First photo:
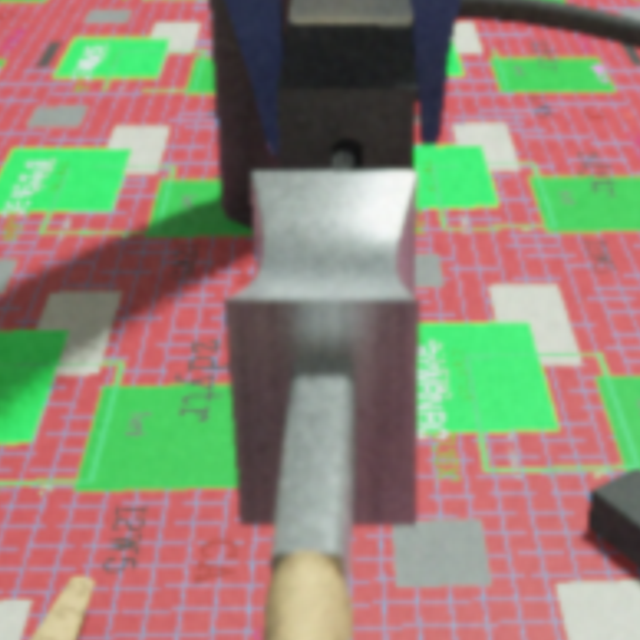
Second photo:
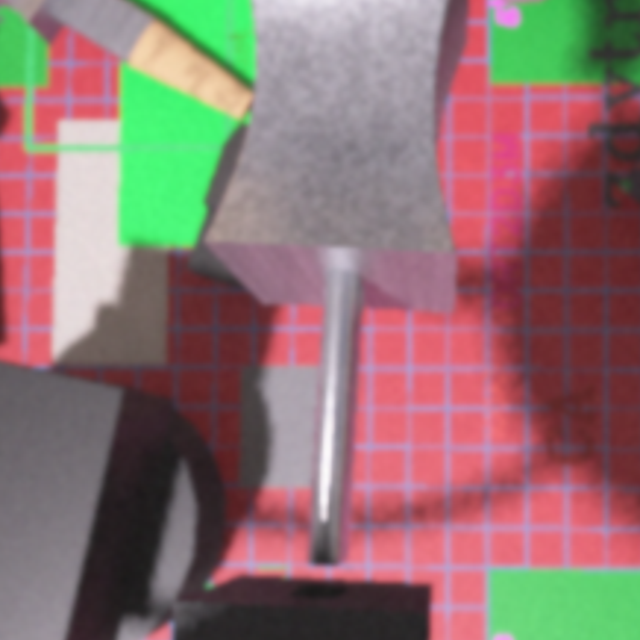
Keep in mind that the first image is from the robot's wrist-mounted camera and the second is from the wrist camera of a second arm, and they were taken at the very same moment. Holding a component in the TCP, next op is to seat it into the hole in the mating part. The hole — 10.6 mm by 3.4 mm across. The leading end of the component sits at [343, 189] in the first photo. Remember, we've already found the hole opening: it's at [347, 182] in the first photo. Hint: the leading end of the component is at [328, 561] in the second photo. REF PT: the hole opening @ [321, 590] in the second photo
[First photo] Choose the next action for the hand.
It's lined up and straight, so guide it straight in.
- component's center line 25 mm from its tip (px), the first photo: [333, 314]
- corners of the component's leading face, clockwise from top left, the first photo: [333, 152], [352, 153], [353, 224], [335, 224]
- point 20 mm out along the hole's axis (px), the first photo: [343, 276]
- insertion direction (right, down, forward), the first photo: [-0.03, -0.50, 0.87]
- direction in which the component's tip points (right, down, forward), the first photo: [-0.02, -0.50, 0.87]
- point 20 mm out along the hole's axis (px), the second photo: [336, 293]
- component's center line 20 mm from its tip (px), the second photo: [346, 265]
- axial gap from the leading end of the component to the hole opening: 1.9 mm
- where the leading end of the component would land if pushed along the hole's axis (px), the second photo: [327, 591]
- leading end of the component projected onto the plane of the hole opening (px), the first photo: [344, 181]

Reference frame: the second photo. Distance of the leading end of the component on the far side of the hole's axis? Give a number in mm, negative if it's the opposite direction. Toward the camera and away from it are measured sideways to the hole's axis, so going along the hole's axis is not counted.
-0.1
